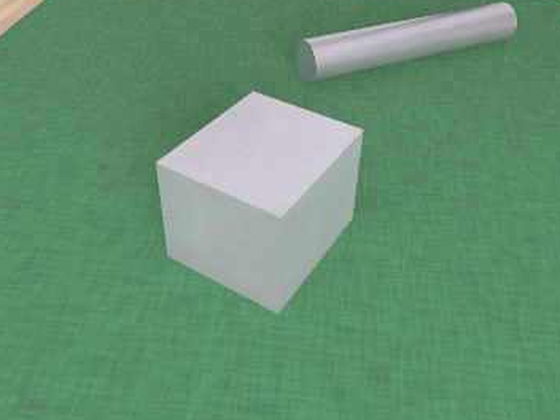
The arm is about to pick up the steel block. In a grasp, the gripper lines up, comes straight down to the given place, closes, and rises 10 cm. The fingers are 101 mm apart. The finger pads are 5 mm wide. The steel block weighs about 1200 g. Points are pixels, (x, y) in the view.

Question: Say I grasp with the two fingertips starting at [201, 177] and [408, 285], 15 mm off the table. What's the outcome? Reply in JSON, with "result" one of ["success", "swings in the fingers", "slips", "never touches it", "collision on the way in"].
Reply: {"result": "success"}
